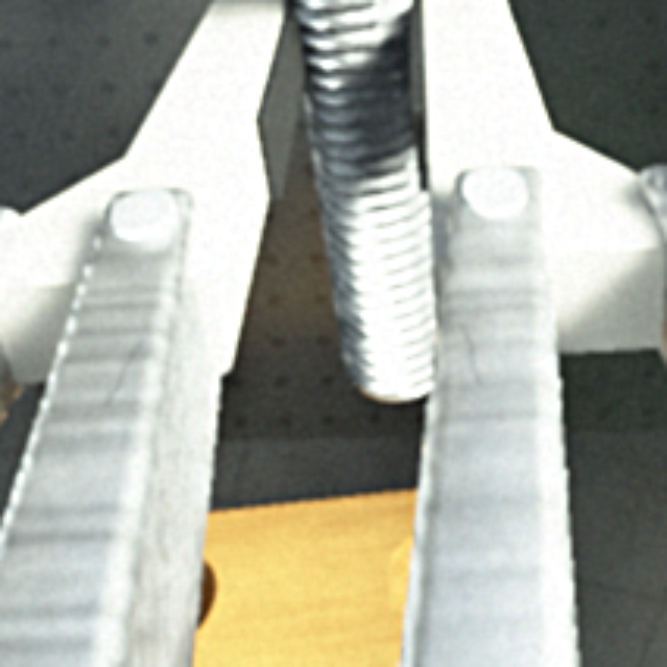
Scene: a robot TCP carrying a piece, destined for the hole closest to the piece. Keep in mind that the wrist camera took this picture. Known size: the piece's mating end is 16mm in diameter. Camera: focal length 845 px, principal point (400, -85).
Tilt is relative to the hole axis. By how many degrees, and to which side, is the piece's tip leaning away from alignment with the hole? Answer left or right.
3 degrees, left
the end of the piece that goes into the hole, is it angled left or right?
left
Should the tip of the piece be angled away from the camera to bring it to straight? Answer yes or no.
no
